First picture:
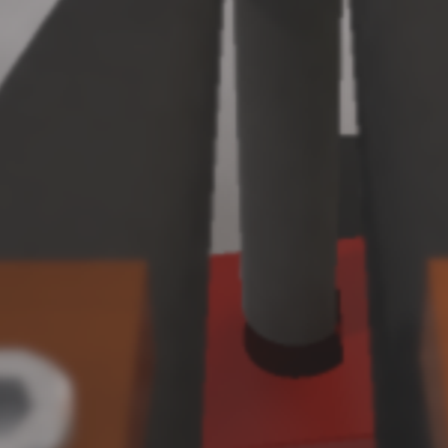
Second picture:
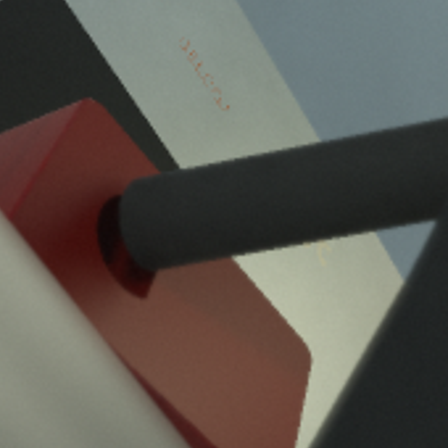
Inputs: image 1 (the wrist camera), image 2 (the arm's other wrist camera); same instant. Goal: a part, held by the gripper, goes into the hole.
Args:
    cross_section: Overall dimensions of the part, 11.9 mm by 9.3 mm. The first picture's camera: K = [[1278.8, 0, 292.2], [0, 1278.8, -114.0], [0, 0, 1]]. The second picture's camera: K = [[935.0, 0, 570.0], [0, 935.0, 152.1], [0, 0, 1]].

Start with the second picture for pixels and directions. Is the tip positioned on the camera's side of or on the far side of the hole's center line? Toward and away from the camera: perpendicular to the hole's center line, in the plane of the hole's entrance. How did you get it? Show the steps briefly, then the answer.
The second picture: tip at (149, 223), hole at (137, 246)
The first picture: tip at (295, 301), hole at (303, 329)
Let g be the gap along the axis, d the offset away from the second picture's camera, and s the offset downward in the second picture
s ≈ -2.1 mm
In the second picture it looks 2.3 mm out along the axis: 0.83 g + 0.56 d + 0.01 s = 2.3
In the first picture it looks -0.3 mm across the axis (right is positive): 0.62 d + 0.78 s = -0.3
Solving: g = 1.3 mm, d = 2.2 mm
Answer: Far side
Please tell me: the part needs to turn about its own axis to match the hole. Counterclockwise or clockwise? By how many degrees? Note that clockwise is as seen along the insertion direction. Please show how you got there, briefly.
Across its tip, its midline runs from (137, 263) to (161, 187)
Matched to the hole, that would run from (132, 256) to (166, 193)
So it's rolled about 11° counterclockwise
Answer: 11 degrees clockwise
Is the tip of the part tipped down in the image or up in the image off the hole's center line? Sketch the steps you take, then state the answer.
Tip at (149, 223)
30 mm back along its center line: (377, 181)
If it were straight, that would be at (364, 141)
The difference has a component of 41.6 px down in the image
At about 8.39 px/mm, that's 41.6 / 8.39 = 5.0 mm
Its rear end leans asin(5.0 / 30) = 10° that way, so its tip points up in the image
Answer: Up
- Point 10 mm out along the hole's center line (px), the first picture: (290, 260)
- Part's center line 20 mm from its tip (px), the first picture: (295, 168)
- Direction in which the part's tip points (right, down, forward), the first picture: [0.00, 0.85, 0.52]
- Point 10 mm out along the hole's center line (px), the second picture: (207, 219)
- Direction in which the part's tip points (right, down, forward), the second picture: [-0.97, 0.18, 0.14]
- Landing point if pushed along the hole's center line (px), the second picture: (140, 227)
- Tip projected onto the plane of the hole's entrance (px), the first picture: (297, 310)
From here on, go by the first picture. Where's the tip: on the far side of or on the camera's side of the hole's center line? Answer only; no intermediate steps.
Far side
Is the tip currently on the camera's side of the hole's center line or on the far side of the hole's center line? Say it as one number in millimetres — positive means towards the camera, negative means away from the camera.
-2.9
